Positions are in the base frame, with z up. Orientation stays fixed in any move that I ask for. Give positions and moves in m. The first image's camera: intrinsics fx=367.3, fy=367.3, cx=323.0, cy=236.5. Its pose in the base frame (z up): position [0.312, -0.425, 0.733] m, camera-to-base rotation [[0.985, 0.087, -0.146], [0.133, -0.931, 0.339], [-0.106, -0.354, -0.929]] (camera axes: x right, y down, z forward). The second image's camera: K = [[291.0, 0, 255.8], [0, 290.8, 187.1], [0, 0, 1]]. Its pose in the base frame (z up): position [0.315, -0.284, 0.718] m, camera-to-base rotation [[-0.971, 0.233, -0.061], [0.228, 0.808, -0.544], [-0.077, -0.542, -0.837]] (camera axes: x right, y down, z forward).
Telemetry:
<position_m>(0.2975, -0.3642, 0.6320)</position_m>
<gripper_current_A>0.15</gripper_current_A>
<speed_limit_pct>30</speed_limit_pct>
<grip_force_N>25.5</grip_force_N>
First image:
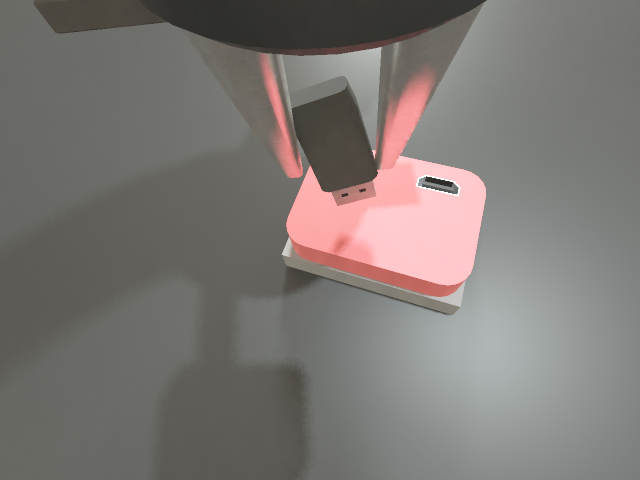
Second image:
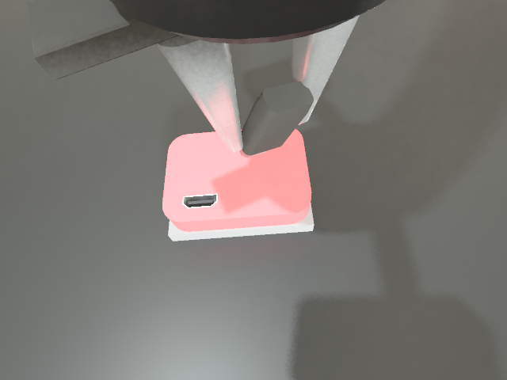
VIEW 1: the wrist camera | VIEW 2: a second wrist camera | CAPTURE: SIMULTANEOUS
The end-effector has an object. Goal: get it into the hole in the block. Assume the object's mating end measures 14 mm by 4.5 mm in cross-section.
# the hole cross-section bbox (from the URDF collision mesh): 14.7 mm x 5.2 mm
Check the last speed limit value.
30%

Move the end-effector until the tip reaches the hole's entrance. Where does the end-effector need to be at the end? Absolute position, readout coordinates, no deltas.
(0.3264, -0.3515, 0.6218)
